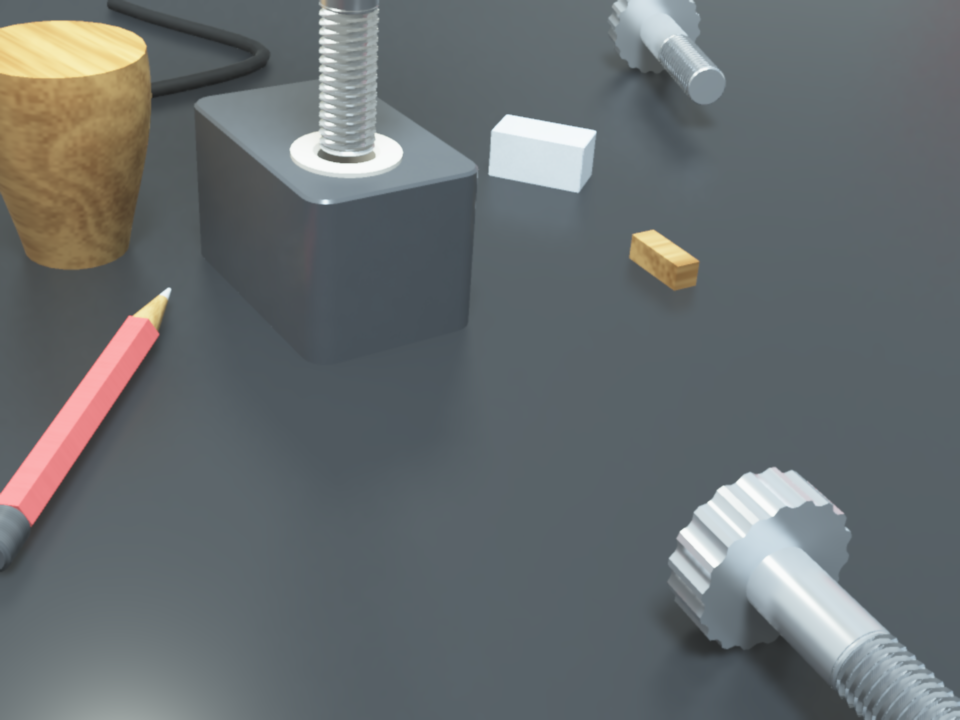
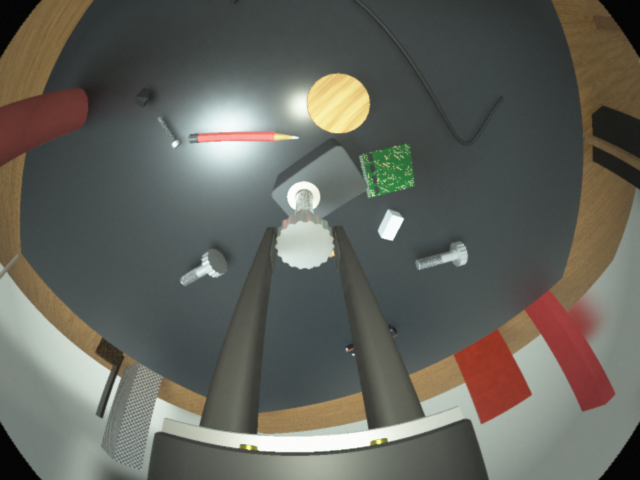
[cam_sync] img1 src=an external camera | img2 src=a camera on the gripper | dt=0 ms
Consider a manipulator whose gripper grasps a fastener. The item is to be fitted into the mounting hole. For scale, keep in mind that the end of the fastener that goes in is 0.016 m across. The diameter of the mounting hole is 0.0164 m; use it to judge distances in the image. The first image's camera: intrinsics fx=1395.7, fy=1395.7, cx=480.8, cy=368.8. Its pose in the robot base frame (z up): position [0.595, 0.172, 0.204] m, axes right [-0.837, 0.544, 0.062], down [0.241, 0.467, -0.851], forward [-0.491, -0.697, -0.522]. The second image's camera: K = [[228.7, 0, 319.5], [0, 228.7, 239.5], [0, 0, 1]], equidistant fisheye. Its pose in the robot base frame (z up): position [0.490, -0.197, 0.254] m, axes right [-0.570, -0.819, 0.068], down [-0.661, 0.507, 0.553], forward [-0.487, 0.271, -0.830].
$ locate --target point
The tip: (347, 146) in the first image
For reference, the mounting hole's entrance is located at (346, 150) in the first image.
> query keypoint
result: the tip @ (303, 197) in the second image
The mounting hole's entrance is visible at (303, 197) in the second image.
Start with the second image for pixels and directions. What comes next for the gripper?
It's lined up and straight, so slide it straight in.
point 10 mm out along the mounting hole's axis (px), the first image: (347, 116)
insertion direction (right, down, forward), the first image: [-0.06, 0.85, 0.52]
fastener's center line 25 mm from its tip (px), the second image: (304, 209)
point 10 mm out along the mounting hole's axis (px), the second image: (303, 201)
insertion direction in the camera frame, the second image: [-0.07, -0.55, 0.83]
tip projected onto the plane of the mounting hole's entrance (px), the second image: (303, 197)
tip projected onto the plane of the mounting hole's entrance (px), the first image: (347, 150)
